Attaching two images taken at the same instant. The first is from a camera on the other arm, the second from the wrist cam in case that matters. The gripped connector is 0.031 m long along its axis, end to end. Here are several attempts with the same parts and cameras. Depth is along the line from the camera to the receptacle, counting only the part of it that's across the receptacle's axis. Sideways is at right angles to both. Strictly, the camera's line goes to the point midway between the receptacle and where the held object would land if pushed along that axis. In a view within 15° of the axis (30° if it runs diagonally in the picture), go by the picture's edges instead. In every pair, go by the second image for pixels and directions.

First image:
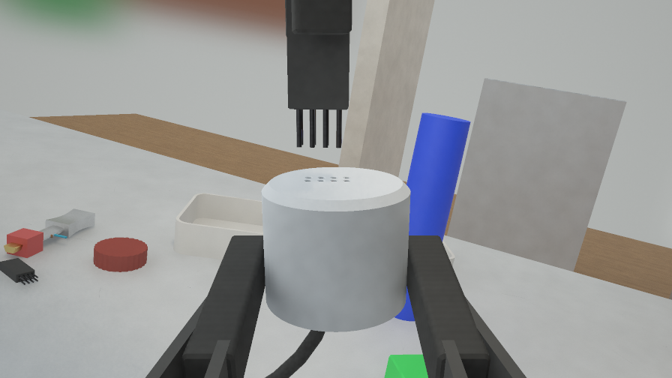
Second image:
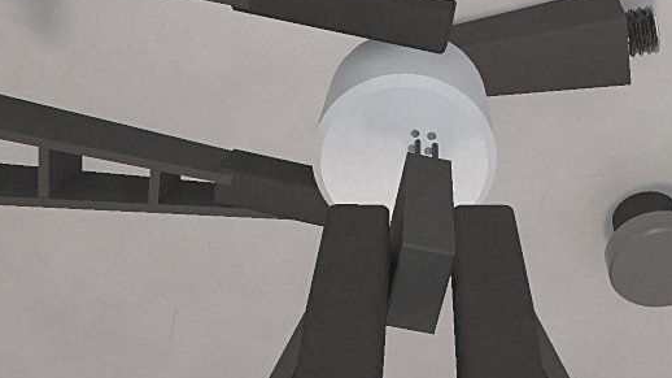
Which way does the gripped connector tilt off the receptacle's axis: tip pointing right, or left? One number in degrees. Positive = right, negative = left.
0
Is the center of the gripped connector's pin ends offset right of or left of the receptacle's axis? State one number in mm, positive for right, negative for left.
0
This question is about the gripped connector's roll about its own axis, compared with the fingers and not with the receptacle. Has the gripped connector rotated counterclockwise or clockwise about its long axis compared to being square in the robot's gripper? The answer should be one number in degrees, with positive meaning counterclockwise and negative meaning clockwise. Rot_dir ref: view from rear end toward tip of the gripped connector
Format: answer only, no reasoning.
-12
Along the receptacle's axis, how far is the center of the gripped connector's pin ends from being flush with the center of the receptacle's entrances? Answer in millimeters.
7 mm

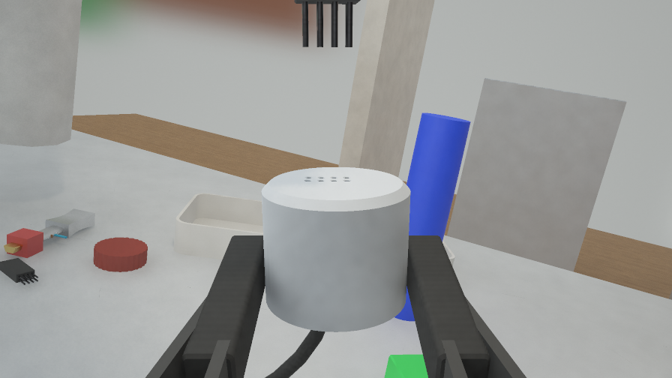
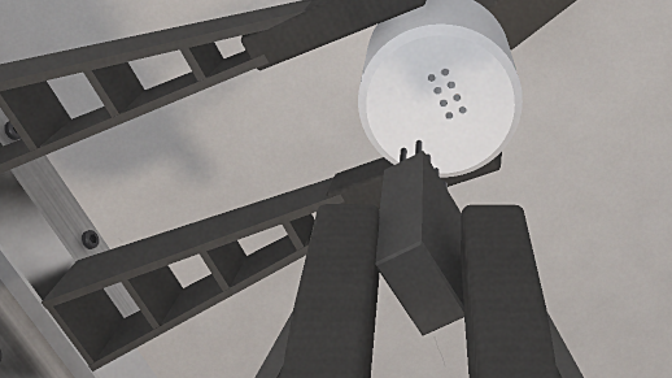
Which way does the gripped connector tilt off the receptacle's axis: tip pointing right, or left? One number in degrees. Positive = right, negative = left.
0
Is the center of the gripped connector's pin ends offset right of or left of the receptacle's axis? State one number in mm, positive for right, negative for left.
-4
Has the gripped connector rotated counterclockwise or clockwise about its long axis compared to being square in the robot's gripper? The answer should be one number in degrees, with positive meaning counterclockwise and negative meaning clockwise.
+29
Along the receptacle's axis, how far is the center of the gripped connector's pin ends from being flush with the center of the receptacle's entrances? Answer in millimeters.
25 mm

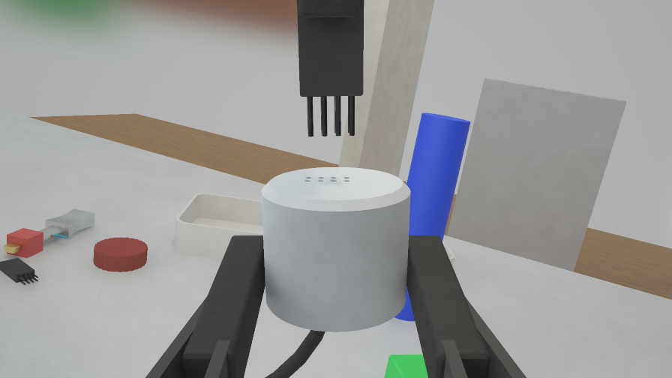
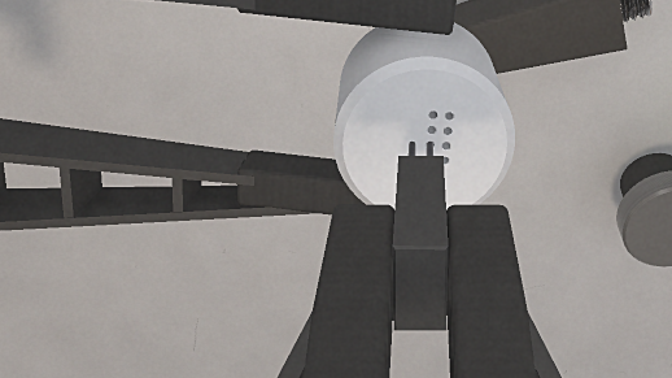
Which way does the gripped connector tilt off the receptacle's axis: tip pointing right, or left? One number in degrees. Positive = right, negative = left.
+3
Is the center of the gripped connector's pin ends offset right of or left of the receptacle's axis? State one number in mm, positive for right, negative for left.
-3
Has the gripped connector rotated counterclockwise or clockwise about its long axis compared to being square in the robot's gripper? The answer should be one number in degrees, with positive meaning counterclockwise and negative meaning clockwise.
0
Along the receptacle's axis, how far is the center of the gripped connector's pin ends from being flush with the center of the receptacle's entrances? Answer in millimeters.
9 mm

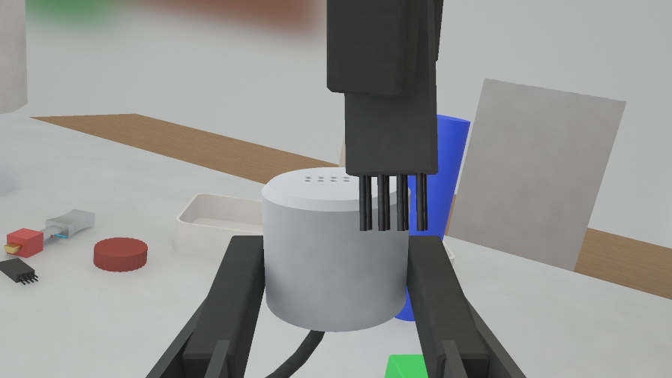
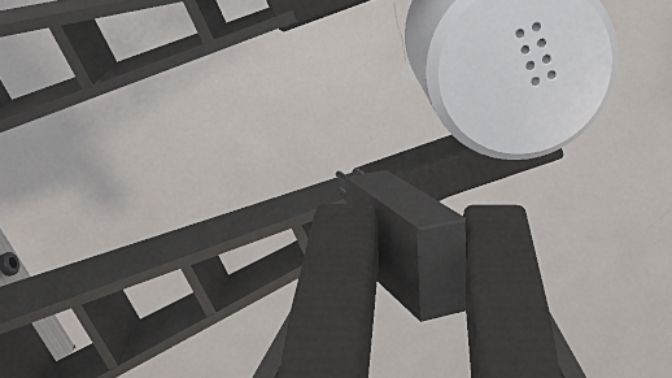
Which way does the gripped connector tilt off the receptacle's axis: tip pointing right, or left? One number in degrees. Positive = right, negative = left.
-17
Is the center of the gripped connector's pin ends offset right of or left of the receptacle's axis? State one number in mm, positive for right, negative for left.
-34
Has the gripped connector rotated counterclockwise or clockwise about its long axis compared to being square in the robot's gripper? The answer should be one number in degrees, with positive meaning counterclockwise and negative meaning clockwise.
+3
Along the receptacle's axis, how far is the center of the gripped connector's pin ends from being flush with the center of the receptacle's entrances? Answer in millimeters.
1 mm

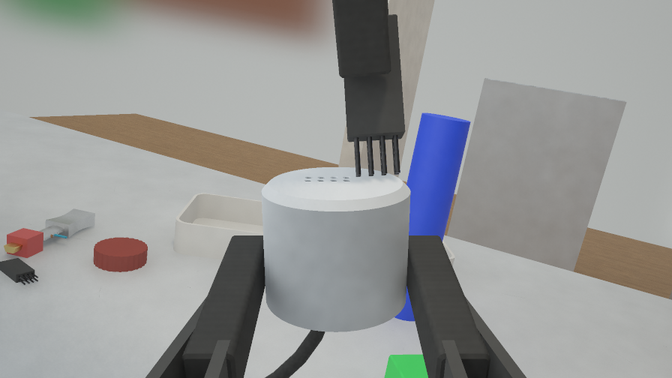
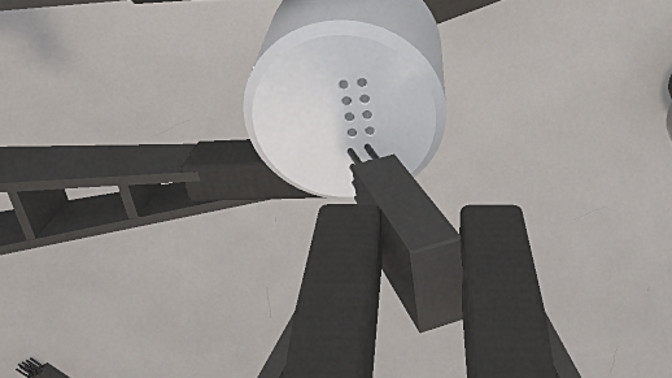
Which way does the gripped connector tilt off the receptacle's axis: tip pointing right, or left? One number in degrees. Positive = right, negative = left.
-19
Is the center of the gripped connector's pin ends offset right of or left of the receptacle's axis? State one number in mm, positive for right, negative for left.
+2
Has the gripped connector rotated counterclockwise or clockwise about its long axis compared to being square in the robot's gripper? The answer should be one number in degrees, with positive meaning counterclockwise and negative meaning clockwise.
+6
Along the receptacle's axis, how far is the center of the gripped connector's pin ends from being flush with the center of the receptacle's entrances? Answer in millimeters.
1 mm
